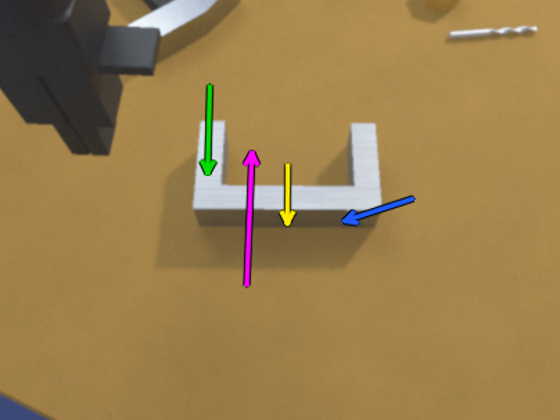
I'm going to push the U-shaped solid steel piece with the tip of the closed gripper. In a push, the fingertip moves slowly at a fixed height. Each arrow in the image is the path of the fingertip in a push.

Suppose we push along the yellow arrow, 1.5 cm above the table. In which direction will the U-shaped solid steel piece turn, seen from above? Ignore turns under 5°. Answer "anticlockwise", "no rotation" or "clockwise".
no rotation
